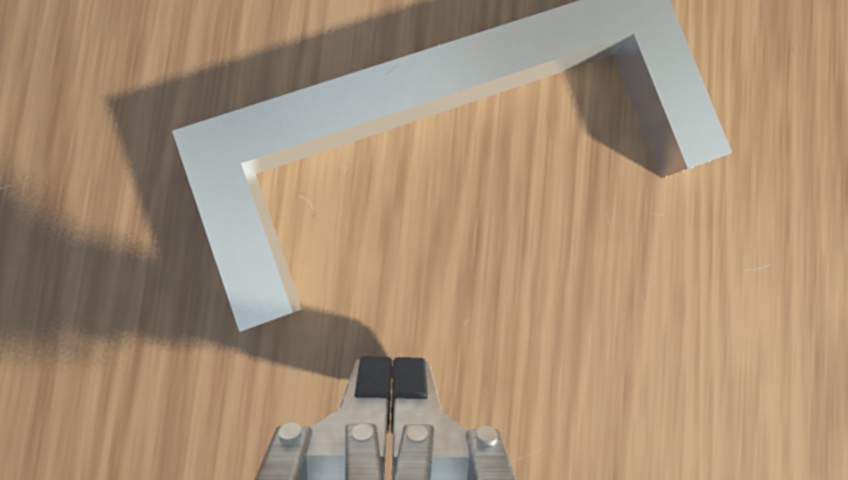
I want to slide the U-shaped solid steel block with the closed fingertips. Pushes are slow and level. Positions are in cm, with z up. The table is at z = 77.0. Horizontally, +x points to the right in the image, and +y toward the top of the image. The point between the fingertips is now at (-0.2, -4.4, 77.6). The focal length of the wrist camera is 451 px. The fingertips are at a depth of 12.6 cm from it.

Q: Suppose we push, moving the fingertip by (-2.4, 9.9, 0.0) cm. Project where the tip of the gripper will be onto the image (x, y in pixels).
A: (310, 33)

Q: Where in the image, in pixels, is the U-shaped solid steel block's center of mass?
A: (446, 114)

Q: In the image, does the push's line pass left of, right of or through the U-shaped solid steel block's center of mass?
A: Left of it

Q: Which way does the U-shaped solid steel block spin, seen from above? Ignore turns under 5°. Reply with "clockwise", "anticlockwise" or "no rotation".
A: clockwise
